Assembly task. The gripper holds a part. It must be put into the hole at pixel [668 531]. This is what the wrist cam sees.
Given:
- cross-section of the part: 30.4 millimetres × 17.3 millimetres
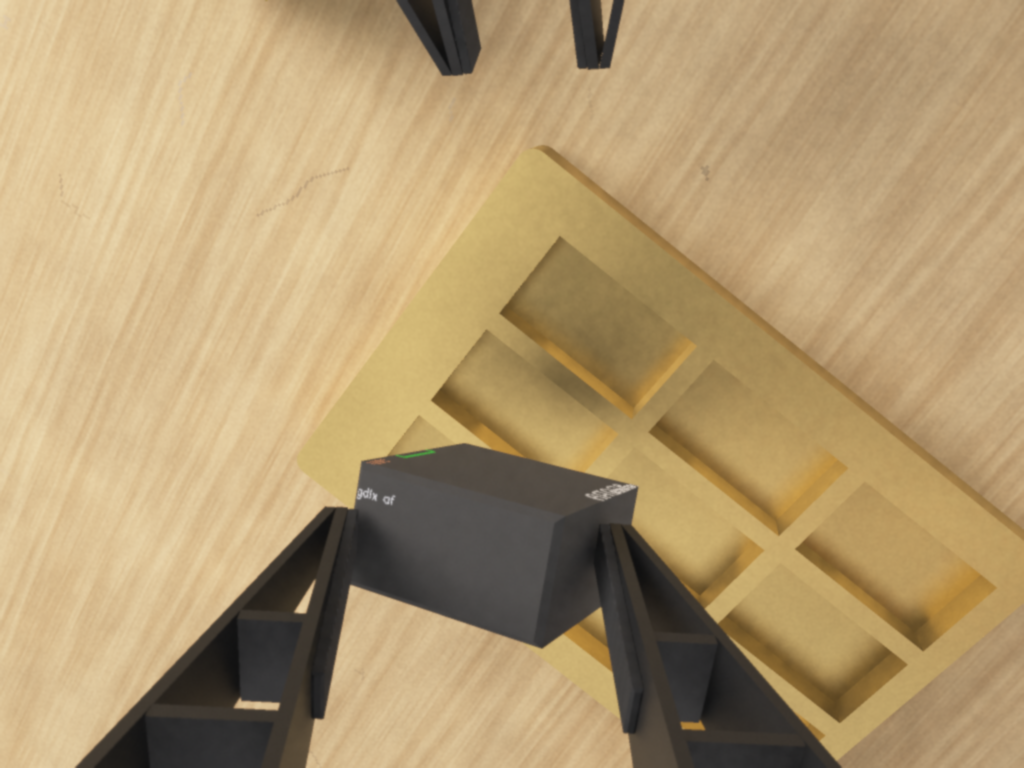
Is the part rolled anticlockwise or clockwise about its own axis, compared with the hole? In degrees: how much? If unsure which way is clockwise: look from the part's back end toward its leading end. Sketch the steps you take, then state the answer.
Across its leading end, its midline runs from (533, 560) to (549, 468)
Matched to the hole, that would run from (512, 547) to (571, 481)
So it's rolled about 31° anticlockwise
So: Anticlockwise, 31°
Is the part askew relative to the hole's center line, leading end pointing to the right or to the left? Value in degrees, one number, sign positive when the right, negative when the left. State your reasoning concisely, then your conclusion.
Leading end at (541, 515)
30 mm back along its center line: (454, 548)
If it were straight, that would be at (508, 609)
The difference has a component of 64.0 px to the left
At about 7.51 px/mm, that's 64.0 / 7.51 = 8.5 mm
Its back end leans asin(8.5 / 30) = 16° that way, so its leading end points to the right
So: 16
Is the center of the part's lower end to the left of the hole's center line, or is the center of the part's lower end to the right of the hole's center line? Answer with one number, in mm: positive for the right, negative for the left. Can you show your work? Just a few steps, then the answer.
Leading end at (541, 515), hole at (668, 531)
Gap along the axis ≈ 28.2 mm
Pushed straight in, it lands at (563, 453)
Its miss has a component of 117.6 px to the left
Scale that way ≈ 5.33 px/mm
Offset = 117.6 / 5.33 = 22.1 mm
So: -22.1
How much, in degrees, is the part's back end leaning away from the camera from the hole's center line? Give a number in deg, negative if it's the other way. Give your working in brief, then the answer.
Leading end at (541, 515)
30 mm back along its center line: (454, 548)
If it were straight, that would be at (508, 609)
The difference has a component of 41.1 px nearer to the camera
At about 6.7 px/mm, that's 41.1 / 6.7 = 6.1 mm
Its back end leans asin(6.1 / 30) = 12° that way, so its leading end points further from the camera
So: -12
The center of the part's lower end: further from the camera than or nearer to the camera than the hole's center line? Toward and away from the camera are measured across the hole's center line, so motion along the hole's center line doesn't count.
Nearer
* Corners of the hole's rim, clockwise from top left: (634, 447), (764, 550), (700, 613), (574, 513)
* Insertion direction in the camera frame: [0.18, -0.29, 0.94]
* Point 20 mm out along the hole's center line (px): (665, 582)
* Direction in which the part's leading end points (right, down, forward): [0.41, -0.02, 0.91]
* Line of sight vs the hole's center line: 25°
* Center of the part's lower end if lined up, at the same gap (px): (664, 606)
